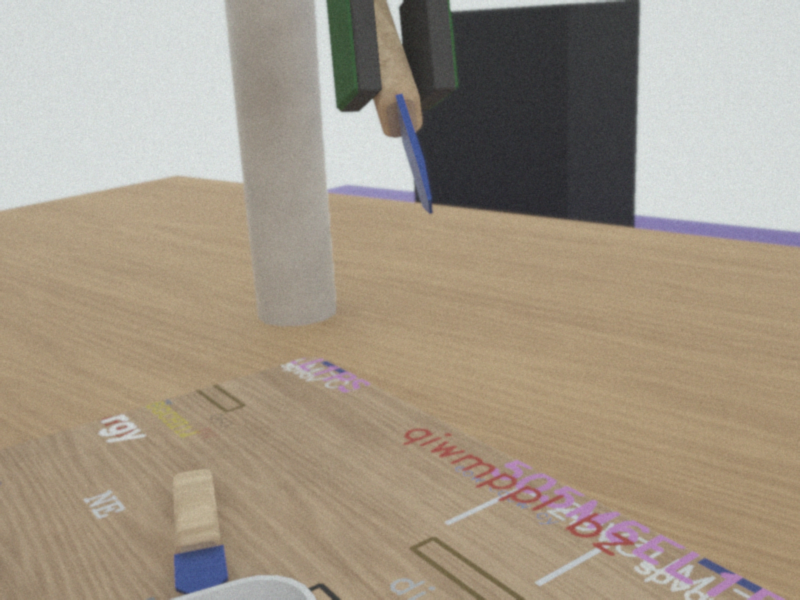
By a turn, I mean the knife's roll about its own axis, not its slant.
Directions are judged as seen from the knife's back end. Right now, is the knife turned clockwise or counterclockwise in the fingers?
Clockwise
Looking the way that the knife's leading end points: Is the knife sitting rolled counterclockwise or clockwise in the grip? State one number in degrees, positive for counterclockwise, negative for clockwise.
-18
